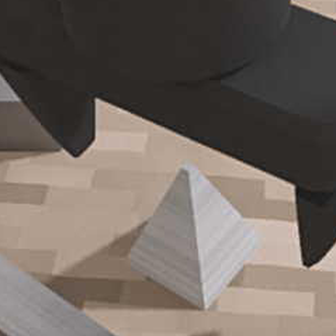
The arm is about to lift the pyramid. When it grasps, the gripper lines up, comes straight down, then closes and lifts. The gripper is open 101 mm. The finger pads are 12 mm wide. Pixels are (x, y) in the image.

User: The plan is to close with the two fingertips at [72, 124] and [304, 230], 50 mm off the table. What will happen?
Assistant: It's held firmly, and lifts cleanly.
